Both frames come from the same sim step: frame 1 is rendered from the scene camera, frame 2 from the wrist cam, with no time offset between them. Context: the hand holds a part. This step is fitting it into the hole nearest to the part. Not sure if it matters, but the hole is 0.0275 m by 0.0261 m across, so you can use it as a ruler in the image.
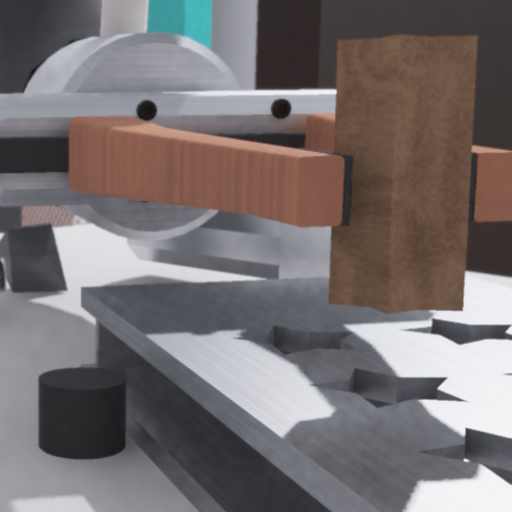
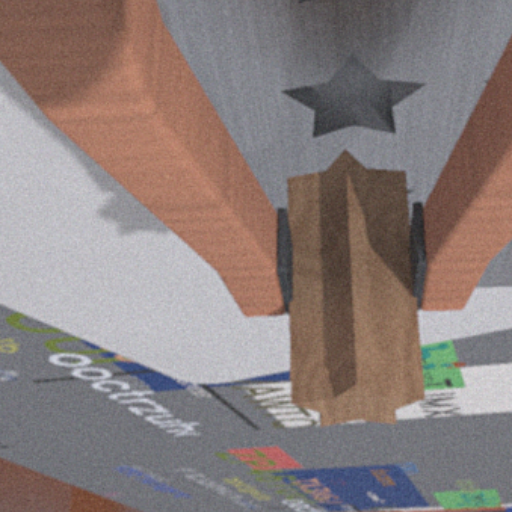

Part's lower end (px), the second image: (346, 184)
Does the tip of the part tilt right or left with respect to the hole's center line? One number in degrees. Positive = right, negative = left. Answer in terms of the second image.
-1.0
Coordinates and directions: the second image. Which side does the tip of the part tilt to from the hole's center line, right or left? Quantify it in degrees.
Left, 1.0°
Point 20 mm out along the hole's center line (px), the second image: (356, 193)
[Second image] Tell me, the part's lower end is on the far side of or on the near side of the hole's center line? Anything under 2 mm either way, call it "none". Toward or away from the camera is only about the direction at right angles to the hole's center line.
Far side
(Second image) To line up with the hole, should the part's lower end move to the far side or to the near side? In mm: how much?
Near side, 4.2 mm
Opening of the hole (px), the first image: (390, 387)
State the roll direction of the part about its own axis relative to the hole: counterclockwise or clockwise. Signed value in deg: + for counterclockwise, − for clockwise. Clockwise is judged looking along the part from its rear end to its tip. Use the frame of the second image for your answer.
0.0
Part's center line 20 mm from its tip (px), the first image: (402, 187)
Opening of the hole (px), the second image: (353, 101)
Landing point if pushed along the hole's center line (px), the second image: (344, 114)
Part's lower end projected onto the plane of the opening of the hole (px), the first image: (392, 394)
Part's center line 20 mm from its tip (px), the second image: (351, 278)
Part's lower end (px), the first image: (397, 304)
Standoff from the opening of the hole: 15.8 mm
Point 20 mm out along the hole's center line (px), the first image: (396, 276)
